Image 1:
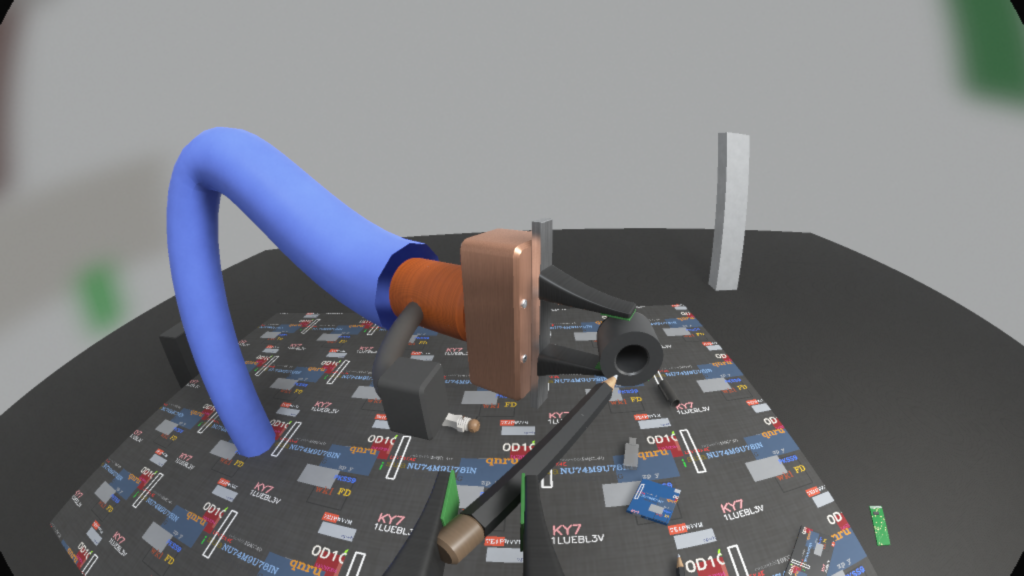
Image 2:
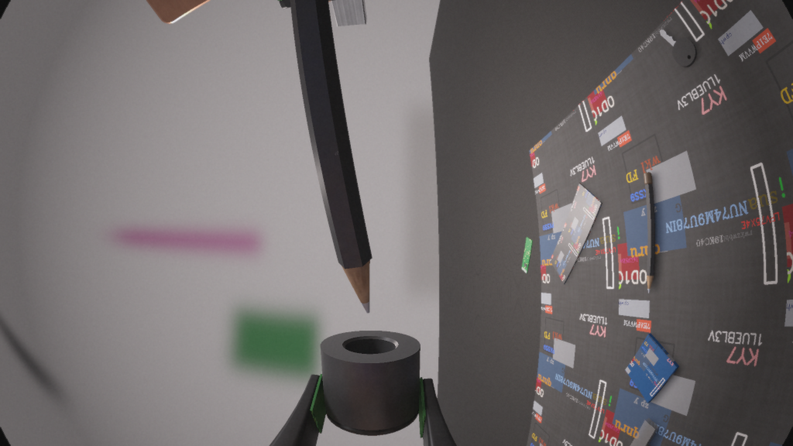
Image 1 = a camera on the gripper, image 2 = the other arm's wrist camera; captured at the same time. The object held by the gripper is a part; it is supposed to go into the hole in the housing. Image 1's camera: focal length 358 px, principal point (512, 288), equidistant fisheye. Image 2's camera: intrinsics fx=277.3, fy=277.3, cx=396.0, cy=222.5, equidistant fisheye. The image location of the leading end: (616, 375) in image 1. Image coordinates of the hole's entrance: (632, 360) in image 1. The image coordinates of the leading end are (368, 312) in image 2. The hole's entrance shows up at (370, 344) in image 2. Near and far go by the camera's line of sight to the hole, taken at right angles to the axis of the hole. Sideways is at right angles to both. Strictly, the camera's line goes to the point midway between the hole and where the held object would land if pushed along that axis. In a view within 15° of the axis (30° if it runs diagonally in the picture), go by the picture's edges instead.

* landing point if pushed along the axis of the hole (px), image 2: (369, 354)

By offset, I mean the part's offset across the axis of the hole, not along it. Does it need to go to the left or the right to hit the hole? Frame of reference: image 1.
right

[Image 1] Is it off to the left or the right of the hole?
left
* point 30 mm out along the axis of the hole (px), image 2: (369, 250)

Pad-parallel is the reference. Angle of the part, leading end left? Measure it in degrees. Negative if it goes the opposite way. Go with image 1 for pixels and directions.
-32.0
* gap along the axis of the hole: 13 mm
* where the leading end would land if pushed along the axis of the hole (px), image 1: (613, 360)

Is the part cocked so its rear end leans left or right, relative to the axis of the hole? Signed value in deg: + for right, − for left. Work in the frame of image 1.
-21.8

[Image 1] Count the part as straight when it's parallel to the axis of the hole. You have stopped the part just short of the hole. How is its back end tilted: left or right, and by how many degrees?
Left, 21.8°
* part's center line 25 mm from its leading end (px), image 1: (596, 399)

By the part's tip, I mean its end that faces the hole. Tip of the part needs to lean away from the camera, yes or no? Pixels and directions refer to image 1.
No

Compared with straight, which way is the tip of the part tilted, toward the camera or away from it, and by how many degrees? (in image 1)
Away from the camera, 17.6°
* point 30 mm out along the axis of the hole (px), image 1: (642, 398)
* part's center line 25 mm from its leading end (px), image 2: (348, 230)
